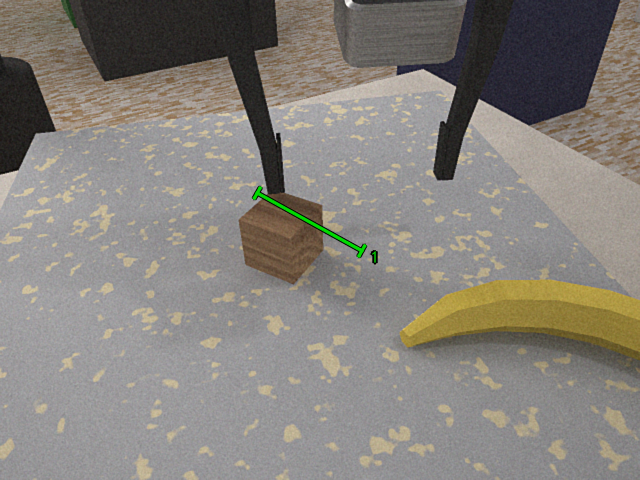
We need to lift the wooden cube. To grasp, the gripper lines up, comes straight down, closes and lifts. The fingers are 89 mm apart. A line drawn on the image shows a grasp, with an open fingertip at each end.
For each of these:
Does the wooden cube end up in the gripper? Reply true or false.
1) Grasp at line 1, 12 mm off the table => false
